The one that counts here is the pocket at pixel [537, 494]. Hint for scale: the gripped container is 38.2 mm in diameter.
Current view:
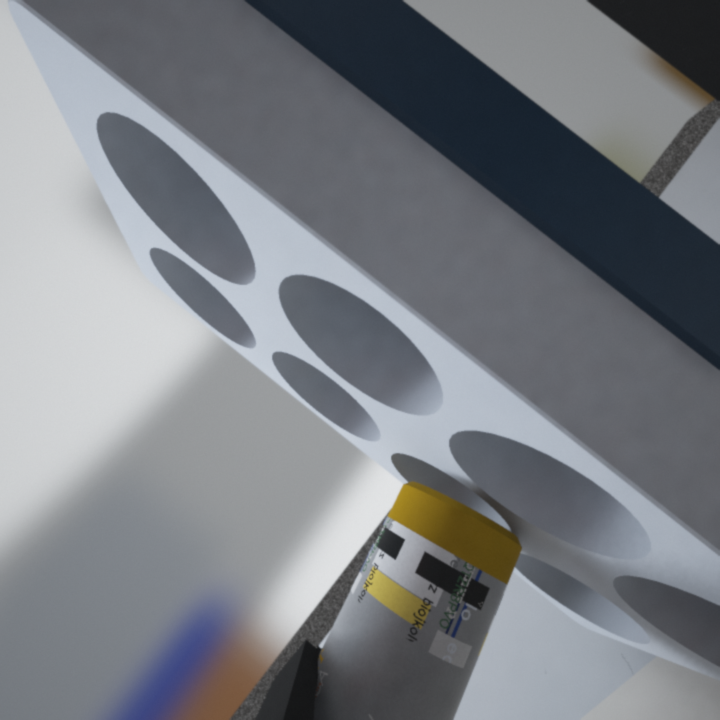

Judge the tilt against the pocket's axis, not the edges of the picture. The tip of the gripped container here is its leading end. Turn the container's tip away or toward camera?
away
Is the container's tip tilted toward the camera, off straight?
Yes.
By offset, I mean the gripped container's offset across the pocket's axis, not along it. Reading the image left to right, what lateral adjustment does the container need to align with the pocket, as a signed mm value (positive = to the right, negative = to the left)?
+13.8 mm
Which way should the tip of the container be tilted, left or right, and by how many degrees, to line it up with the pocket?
Right, 6 degrees
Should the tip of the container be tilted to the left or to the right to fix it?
The tip should be tilted to the right.
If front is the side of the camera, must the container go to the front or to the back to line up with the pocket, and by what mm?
To the front, 37.1 mm.
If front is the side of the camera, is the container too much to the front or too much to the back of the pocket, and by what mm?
Too much to the back, 37.1 mm.
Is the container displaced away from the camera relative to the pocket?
Yes
